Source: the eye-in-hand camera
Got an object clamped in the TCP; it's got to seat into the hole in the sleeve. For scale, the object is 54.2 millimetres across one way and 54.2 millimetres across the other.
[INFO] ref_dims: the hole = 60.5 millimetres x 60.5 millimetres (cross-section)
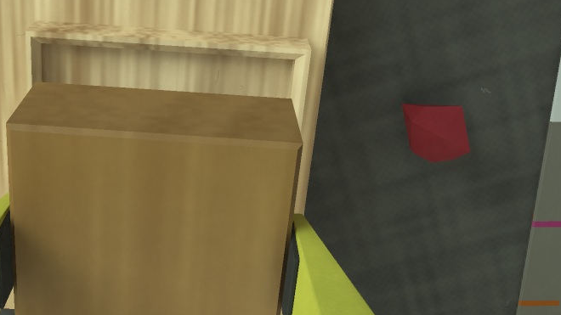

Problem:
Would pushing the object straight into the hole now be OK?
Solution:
Yes. It's lined up and straight, so guide it straight in.

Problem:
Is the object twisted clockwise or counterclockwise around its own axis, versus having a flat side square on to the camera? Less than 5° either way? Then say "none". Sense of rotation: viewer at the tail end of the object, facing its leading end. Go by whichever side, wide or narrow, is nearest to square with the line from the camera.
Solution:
Counterclockwise
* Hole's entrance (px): (161, 170)
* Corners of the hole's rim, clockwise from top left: (39, 45), (296, 62), (269, 280), (44, 264)
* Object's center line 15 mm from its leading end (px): (152, 234)
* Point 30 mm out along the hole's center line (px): (151, 228)
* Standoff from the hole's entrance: 19.7 mm
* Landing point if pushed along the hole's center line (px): (163, 166)
